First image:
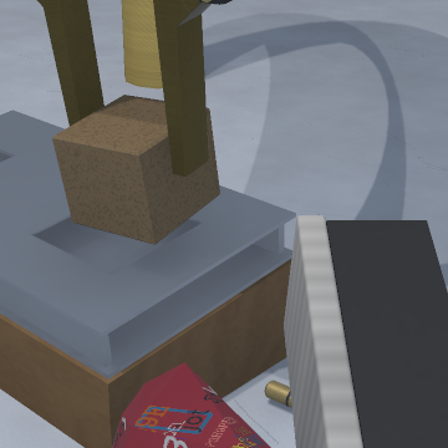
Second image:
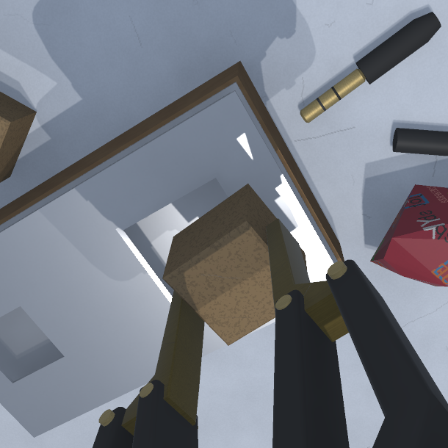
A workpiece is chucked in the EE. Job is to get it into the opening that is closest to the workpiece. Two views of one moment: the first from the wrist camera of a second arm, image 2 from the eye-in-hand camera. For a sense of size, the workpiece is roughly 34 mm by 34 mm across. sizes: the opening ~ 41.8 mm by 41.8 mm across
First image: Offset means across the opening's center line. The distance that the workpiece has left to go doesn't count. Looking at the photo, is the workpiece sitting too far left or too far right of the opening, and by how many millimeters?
Too far right, 10.8 mm
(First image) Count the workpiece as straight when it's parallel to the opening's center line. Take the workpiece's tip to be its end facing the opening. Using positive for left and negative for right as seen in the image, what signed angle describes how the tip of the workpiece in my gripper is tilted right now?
-4°
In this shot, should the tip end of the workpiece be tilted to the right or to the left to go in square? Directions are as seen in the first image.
It should be tilted to the left.
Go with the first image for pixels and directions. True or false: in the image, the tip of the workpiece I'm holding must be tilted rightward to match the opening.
False
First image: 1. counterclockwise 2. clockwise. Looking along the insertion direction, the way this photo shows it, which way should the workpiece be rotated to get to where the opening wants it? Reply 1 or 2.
2
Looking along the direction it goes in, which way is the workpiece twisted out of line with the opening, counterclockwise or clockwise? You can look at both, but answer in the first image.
It's twisted 7° counterclockwise out of line.
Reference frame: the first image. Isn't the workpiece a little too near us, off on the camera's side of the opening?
Yes
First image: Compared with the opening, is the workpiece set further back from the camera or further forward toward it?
Further forward
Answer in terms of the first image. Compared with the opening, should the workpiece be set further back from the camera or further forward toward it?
Further back
